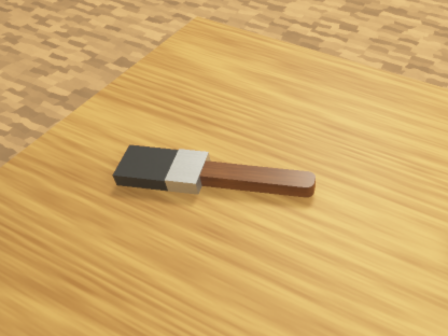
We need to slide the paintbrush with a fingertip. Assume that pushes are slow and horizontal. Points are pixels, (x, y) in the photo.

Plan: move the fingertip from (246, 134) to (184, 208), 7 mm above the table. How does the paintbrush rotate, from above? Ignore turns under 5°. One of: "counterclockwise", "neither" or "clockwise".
clockwise
